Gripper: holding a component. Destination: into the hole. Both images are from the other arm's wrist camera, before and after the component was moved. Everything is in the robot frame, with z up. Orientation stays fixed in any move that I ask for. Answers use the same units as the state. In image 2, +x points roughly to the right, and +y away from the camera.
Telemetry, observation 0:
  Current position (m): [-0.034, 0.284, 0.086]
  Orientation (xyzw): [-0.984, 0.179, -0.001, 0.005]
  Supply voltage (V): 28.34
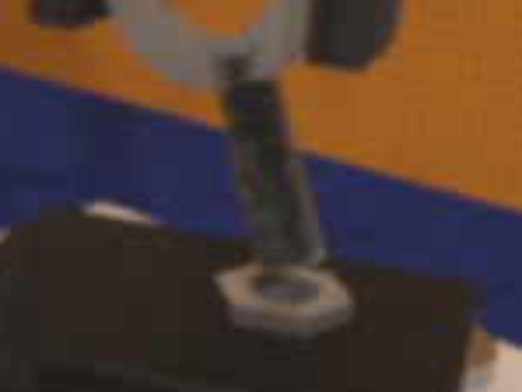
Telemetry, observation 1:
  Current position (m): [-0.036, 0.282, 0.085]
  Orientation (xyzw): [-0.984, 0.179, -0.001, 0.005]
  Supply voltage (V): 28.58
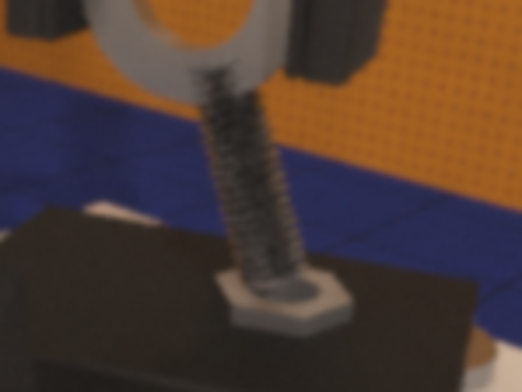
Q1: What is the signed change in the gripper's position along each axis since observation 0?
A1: [-0.002, -0.002, -0.001]
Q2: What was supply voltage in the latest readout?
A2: 28.58 V
